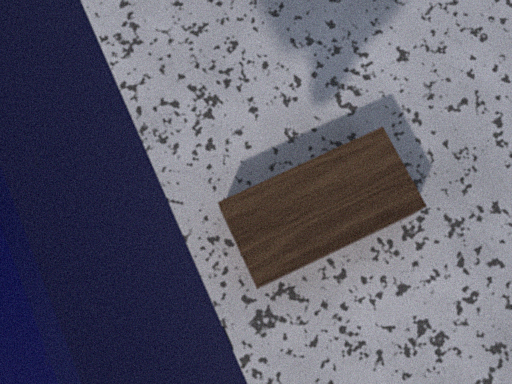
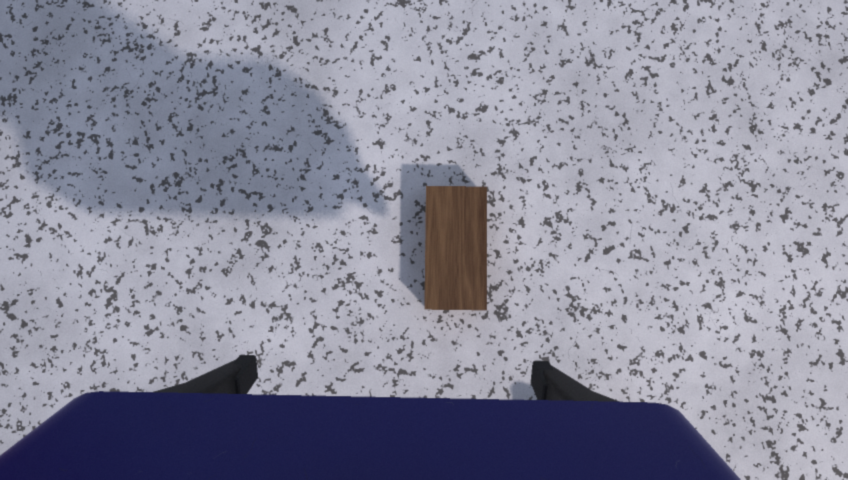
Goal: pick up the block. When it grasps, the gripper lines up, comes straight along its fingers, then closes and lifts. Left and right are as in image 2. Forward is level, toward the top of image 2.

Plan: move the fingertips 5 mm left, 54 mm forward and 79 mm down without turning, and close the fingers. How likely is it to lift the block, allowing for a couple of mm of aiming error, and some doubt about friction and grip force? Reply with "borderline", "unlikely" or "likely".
borderline

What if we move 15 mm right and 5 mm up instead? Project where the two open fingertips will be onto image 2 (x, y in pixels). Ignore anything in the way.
(295, 369) and (577, 375)

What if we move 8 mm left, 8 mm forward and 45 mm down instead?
(280, 327) and (489, 331)

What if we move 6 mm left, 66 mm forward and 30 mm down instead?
(274, 203) and (496, 208)
